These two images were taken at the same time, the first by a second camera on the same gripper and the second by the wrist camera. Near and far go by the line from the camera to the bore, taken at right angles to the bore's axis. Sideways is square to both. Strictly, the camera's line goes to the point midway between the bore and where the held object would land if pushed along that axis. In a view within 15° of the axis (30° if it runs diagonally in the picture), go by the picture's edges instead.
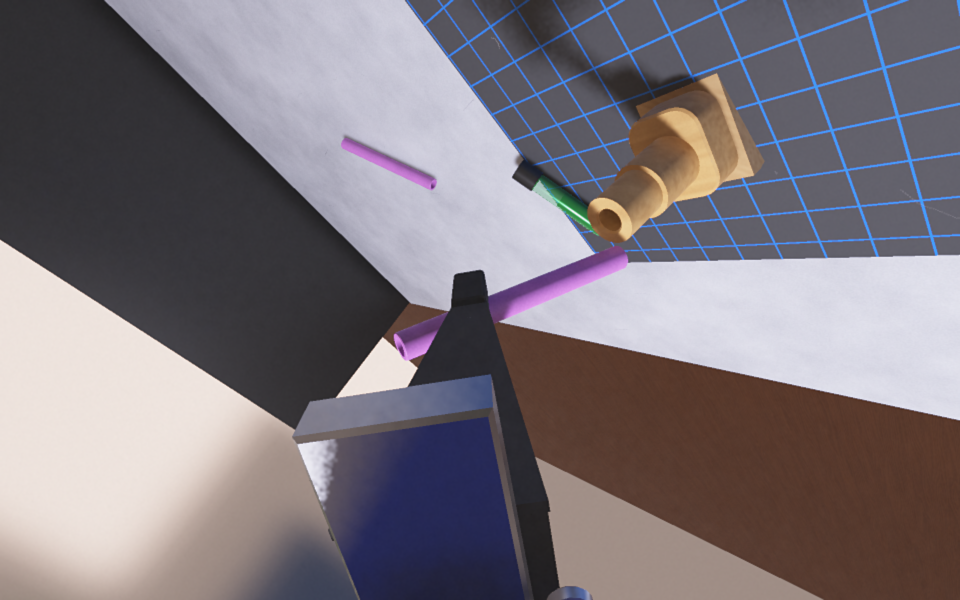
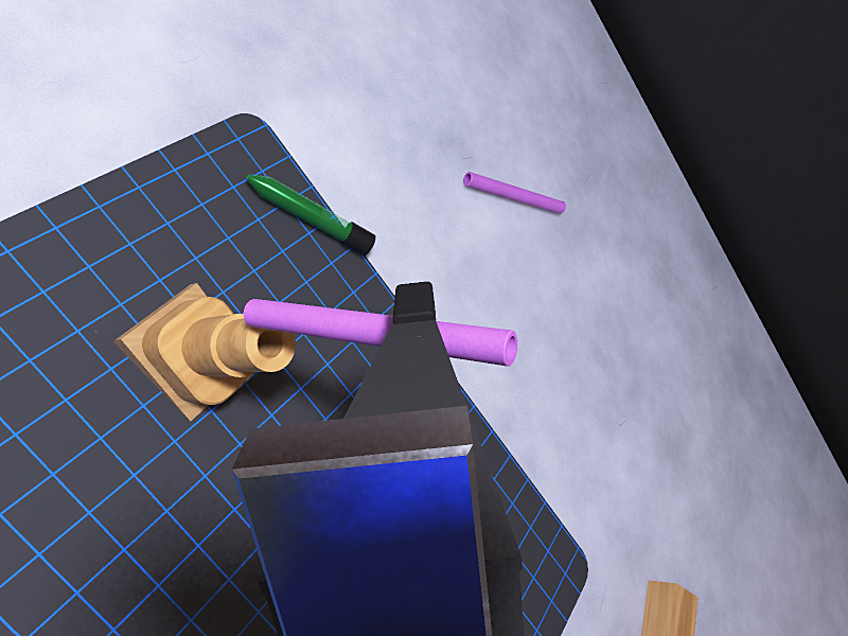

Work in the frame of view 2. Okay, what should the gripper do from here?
Swing the held tube's rear end 10.3 degrees toward the top of the picture and 14.6 degrees nearer to the camera, pivoting on its tip. Move the held tube 11 mm toward the bottom of the picture and 8 mm further from the camera. Then push it straight in.

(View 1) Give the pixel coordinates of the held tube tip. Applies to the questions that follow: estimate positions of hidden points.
[618, 257]

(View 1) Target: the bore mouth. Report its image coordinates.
[608, 220]

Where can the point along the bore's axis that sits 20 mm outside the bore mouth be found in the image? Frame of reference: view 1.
[576, 251]

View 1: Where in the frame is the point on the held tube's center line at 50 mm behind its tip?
[507, 303]

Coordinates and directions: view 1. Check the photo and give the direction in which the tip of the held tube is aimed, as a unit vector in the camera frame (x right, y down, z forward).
[0.85, -0.34, 0.40]

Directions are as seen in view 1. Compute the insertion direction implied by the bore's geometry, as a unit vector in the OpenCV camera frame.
[0.68, -0.60, 0.42]

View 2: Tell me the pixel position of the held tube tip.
[254, 312]

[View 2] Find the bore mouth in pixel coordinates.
[271, 343]

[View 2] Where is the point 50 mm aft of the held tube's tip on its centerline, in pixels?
[382, 330]

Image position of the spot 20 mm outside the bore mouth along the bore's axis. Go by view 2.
[305, 341]

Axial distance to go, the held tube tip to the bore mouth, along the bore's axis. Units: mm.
4 mm

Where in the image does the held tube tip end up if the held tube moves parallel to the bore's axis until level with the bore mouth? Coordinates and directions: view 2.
[247, 313]

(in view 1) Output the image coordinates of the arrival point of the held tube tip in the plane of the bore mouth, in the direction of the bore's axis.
[625, 250]
